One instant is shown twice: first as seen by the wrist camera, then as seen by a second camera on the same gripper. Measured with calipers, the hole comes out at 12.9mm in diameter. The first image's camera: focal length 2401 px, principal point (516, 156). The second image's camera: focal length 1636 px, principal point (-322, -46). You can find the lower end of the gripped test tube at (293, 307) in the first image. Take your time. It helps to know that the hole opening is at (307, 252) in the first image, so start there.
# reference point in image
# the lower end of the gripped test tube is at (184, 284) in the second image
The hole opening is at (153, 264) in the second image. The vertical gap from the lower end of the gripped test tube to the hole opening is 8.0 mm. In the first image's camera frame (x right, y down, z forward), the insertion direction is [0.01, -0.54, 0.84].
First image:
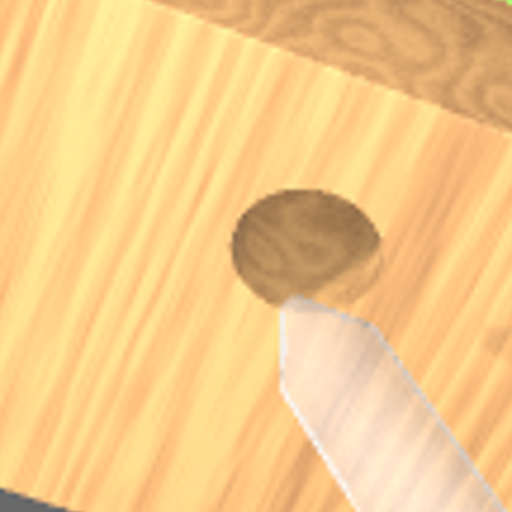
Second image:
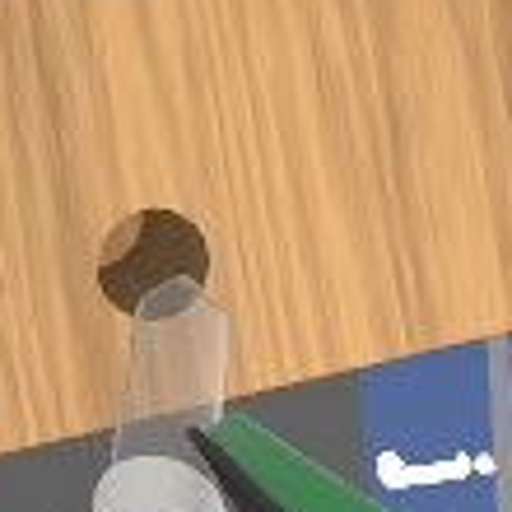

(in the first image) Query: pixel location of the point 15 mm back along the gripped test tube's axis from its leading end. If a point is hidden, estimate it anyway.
(368, 418)
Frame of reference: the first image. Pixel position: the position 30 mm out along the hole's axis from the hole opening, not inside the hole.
(271, 485)
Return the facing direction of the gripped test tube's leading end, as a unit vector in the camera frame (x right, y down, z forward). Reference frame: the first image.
[-0.45, -0.52, 0.73]
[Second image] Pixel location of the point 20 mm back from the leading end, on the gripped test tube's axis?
(173, 387)
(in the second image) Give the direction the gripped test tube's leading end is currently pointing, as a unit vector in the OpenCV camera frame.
[0.33, -0.31, 0.89]
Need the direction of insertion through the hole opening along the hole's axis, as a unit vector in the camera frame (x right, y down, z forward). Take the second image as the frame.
[-0.08, -0.10, 0.99]
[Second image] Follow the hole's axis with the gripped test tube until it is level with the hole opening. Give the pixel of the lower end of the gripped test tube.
(156, 263)
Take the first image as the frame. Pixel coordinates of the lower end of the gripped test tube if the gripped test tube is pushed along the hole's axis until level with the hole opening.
(302, 251)
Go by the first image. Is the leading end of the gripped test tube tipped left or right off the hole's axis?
Left
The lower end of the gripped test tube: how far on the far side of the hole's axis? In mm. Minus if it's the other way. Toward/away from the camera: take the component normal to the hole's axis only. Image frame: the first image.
0
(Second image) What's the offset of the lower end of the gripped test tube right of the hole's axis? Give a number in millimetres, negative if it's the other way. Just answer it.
0
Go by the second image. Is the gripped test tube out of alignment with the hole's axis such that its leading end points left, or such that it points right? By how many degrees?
Right, 24 degrees
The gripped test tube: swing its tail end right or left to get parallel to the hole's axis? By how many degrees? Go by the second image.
Right, 24 degrees
